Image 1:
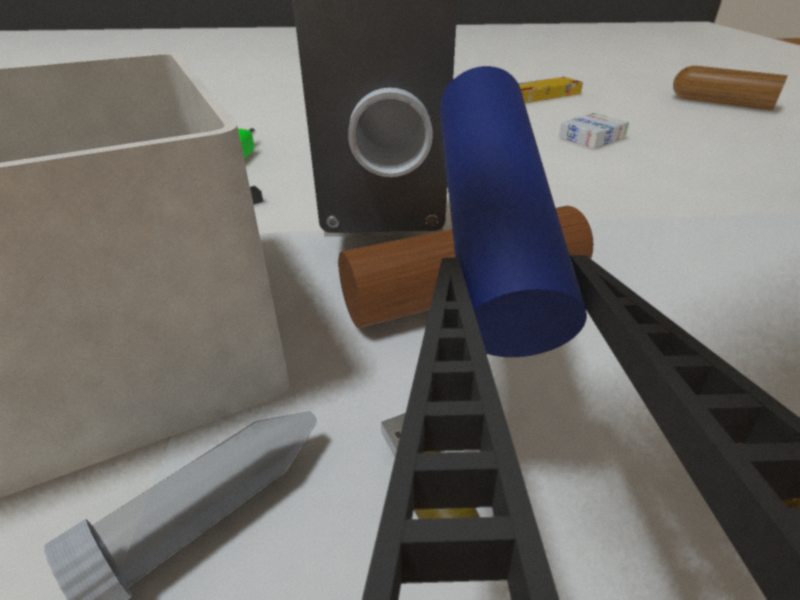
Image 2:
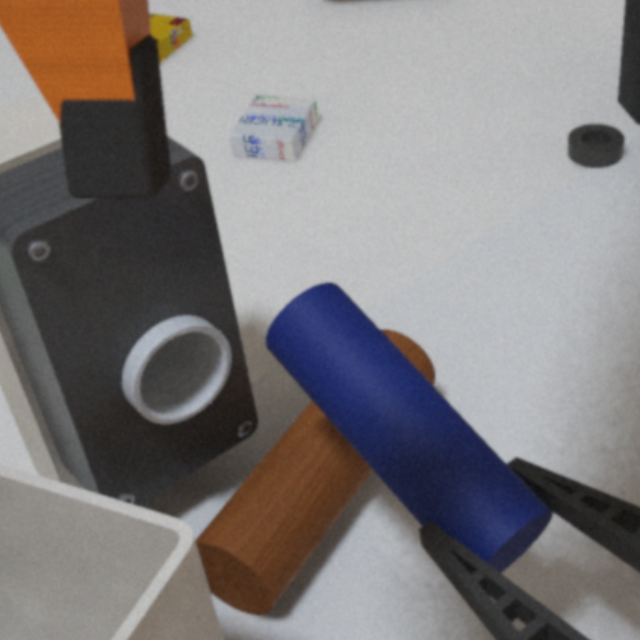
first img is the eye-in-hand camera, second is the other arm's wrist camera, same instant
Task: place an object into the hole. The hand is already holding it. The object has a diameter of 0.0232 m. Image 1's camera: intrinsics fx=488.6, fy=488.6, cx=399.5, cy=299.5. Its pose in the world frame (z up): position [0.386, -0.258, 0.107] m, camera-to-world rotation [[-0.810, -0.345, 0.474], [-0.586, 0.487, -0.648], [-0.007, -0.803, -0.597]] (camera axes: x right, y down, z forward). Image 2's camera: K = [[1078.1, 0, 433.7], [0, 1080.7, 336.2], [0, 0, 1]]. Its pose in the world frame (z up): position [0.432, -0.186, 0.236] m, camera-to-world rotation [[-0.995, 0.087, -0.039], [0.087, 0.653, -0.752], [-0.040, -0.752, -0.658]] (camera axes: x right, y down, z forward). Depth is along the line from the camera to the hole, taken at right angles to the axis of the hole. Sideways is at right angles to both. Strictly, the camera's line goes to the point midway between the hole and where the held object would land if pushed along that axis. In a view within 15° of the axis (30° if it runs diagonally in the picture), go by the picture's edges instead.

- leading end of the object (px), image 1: [480, 106]
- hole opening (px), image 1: [390, 136]
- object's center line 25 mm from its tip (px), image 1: [491, 161]
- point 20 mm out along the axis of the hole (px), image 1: [391, 158]
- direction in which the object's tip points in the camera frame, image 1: [-0.01, -0.80, 0.60]
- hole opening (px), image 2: [184, 375]
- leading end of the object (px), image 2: [304, 318]
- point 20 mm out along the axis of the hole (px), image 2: [229, 416]
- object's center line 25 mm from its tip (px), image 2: [368, 389]
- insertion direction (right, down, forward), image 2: [-0.67, -0.47, 0.57]
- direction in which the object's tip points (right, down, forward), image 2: [-0.64, -0.67, 0.37]
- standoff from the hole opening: 18.9 mm
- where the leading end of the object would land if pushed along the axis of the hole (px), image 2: [259, 284]
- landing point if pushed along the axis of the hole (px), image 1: [471, 89]
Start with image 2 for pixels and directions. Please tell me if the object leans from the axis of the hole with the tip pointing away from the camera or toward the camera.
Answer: toward
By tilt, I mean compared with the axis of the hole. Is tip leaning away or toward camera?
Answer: toward
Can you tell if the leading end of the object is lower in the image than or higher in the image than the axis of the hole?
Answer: higher
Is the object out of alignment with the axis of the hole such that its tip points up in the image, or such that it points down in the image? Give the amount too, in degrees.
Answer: 9 degrees up
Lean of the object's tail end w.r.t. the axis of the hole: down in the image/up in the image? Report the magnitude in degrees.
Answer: 9 degrees down
